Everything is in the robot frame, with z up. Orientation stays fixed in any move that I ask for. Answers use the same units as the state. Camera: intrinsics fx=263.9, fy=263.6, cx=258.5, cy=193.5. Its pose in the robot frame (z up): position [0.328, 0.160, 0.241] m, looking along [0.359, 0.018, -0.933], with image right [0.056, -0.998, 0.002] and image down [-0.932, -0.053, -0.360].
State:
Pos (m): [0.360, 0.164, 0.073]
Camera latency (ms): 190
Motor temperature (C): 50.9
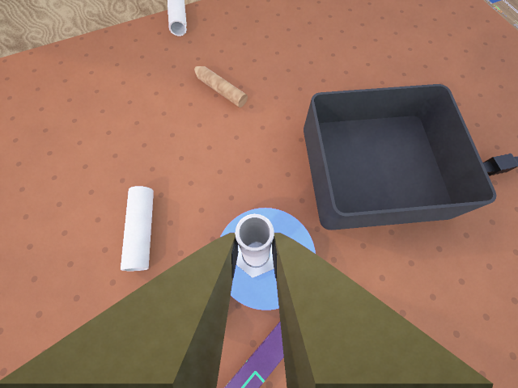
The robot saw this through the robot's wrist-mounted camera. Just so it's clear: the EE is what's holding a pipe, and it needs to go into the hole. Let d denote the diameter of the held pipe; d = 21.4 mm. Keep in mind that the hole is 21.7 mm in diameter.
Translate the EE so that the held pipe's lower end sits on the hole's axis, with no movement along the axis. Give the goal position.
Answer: [0.360, 0.164, 0.073]
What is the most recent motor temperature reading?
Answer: 50.9 C
